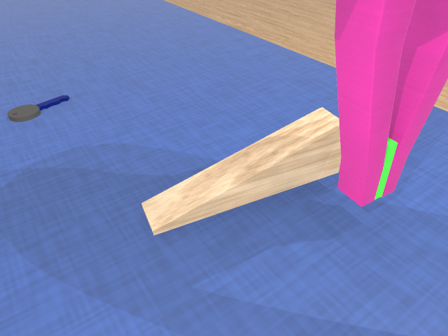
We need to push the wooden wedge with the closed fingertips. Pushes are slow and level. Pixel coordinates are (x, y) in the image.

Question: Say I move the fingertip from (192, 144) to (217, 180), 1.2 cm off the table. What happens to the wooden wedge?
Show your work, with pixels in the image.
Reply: In the image, it goes mostly down.
The center of mass is at (271, 165).
The push's line passes left of the center of mass.
Pushing down, left of the center of mass, turns it counterclockwise.
Answer: It slides, and turns counterclockwise by about 20° (seen from above).
